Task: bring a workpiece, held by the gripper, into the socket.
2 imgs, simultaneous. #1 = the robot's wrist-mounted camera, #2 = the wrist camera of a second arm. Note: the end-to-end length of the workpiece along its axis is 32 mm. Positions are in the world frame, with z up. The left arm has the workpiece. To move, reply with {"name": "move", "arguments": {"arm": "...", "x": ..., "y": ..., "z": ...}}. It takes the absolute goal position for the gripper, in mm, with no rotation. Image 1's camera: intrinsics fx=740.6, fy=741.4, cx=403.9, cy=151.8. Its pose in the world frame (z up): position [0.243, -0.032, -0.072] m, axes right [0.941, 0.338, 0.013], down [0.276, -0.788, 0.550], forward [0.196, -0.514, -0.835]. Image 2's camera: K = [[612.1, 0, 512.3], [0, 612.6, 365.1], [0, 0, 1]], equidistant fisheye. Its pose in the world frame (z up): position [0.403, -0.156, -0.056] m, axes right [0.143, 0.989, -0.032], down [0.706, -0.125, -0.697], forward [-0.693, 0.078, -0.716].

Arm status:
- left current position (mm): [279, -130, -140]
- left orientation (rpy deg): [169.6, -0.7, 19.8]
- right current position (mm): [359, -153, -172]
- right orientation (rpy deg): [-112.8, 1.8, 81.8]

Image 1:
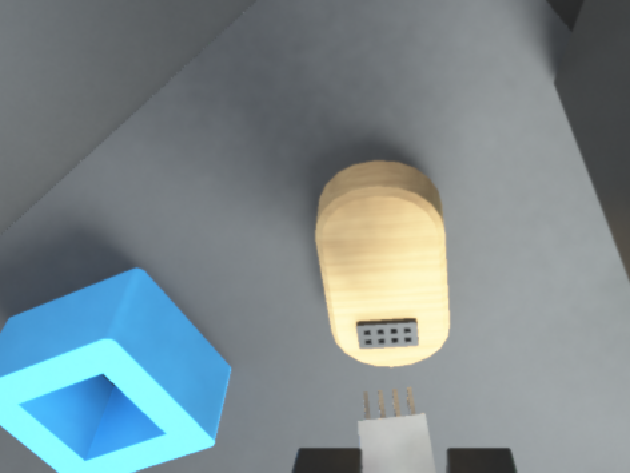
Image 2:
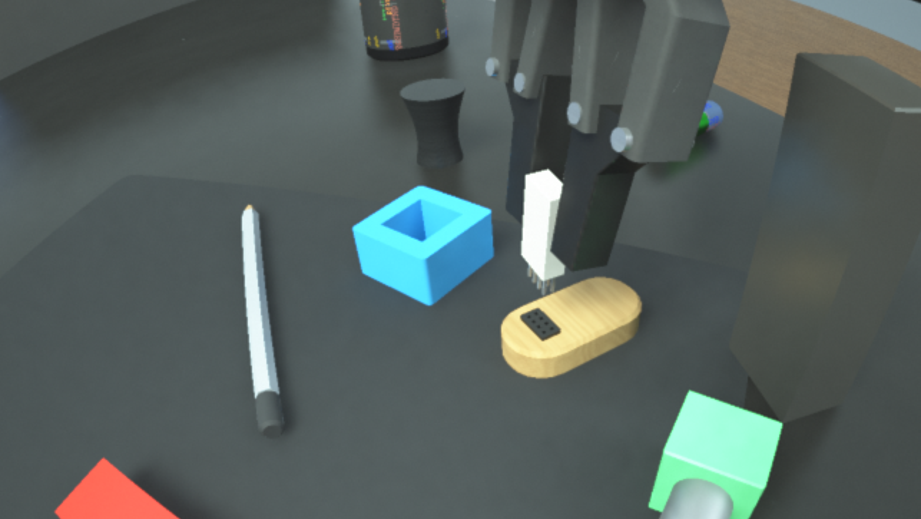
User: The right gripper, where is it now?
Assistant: [359, -153, -172]
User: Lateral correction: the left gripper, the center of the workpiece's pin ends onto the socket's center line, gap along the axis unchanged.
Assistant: {"name": "move", "arguments": {"arm": "left", "x": 279, "y": -130, "z": -140}}
